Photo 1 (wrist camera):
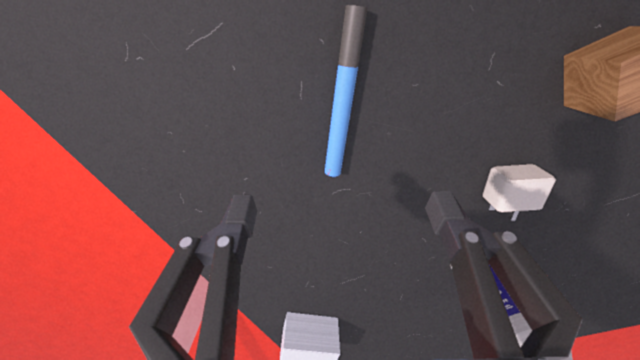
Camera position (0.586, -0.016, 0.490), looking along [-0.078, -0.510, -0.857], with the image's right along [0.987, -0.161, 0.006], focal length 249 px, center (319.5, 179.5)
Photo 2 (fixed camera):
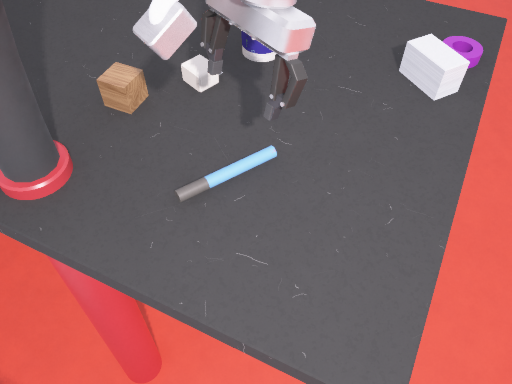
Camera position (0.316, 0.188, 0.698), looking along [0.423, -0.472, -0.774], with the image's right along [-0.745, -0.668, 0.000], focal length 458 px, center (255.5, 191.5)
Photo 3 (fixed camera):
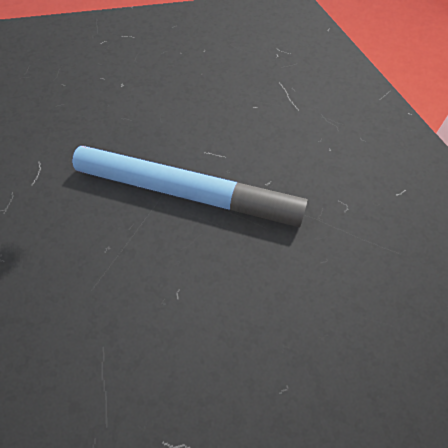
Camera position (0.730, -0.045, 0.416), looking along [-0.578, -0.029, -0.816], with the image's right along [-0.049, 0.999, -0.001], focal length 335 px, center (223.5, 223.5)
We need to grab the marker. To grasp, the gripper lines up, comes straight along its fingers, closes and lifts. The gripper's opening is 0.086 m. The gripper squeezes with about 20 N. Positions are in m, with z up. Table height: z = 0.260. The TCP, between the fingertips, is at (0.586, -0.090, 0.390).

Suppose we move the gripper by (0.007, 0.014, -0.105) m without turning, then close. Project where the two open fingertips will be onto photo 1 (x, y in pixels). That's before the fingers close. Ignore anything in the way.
(286, 113) and (390, 110)

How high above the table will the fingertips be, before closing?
0.025 m

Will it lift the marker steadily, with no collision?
No

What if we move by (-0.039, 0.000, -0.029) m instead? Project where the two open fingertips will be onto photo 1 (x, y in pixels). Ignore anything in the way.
(203, 183) and (344, 181)

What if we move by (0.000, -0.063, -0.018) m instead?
(287, 260) and (413, 258)

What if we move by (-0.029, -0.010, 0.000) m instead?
(208, 224) and (371, 221)

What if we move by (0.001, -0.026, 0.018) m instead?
(265, 266) and (441, 263)

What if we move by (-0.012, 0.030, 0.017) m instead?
(191, 170) and (417, 166)

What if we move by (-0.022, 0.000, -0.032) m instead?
(233, 176) and (372, 173)

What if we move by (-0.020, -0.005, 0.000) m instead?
(220, 215) and (388, 212)

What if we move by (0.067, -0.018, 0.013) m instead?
(399, 231) and (582, 228)
